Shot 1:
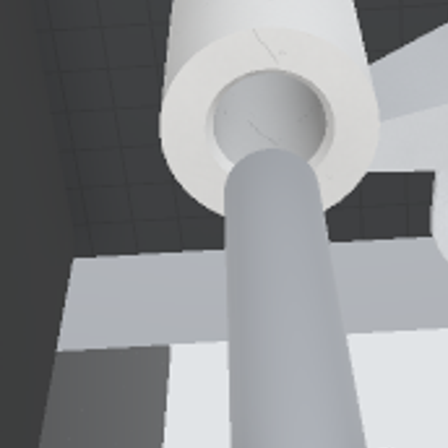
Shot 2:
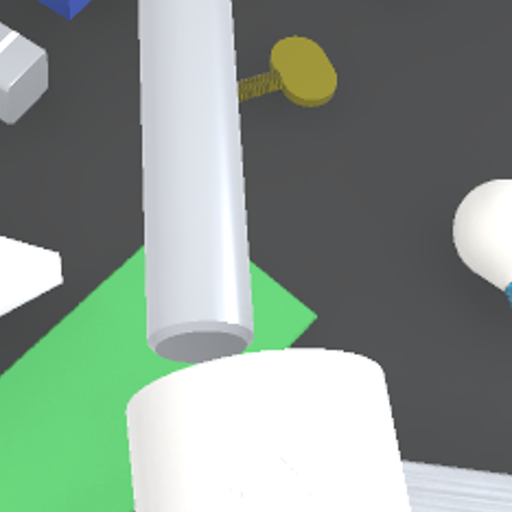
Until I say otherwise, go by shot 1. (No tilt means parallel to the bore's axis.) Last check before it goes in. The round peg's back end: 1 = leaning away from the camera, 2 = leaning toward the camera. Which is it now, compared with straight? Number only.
2

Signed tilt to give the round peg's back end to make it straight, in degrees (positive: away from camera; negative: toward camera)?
+4°

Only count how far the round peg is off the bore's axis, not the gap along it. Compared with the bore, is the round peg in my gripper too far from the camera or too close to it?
It's too far from the camera.

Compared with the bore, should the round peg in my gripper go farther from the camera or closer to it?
It should go closer to the camera.

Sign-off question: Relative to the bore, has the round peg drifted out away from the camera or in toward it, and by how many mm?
Out away from the camera, 4.9 mm
